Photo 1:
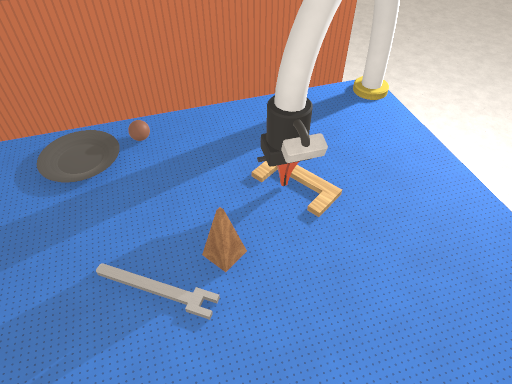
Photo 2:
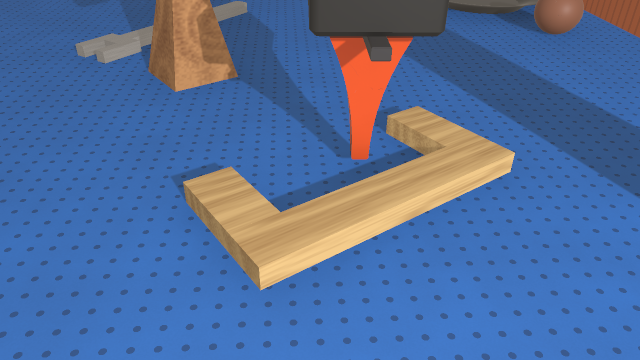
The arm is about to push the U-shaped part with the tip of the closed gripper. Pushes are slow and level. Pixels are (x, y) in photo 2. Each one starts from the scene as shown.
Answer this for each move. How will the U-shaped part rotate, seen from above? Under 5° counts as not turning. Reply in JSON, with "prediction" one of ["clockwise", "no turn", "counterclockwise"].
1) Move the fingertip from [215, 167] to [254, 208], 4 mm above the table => {"prediction": "counterclockwise"}
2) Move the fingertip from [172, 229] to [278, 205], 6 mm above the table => {"prediction": "no turn"}
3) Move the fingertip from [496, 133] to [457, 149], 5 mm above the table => {"prediction": "no turn"}
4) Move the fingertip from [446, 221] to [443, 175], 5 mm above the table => {"prediction": "counterclockwise"}
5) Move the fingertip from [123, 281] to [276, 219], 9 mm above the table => {"prediction": "no turn"}
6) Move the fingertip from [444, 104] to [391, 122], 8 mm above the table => {"prediction": "counterclockwise"}
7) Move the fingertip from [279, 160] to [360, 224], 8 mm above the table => {"prediction": "counterclockwise"}
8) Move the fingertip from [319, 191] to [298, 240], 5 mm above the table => {"prediction": "counterclockwise"}
